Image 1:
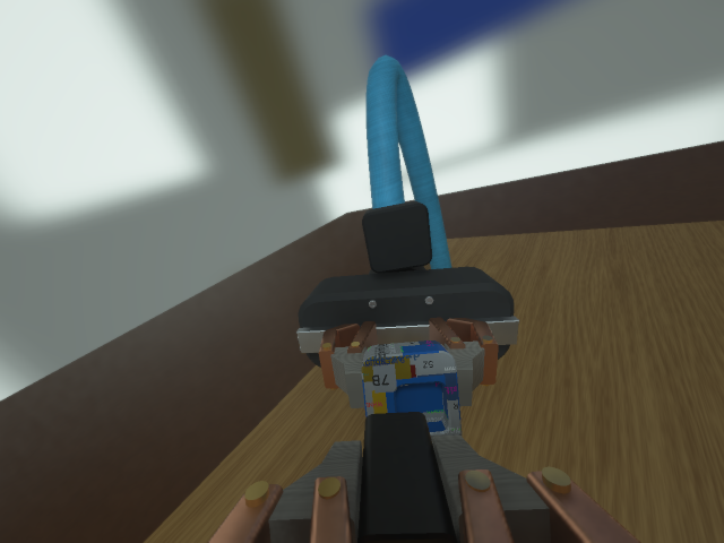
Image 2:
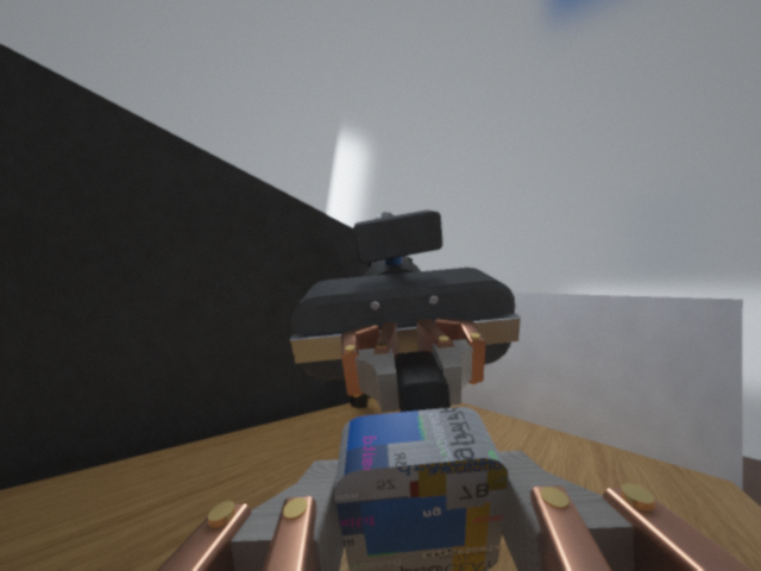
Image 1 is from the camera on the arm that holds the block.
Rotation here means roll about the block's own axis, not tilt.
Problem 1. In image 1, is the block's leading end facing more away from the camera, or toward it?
away
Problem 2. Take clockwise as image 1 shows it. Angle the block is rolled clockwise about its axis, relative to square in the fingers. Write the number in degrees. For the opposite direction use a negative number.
-0.1
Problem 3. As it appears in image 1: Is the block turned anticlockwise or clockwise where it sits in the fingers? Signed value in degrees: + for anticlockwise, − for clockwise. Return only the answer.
0.1
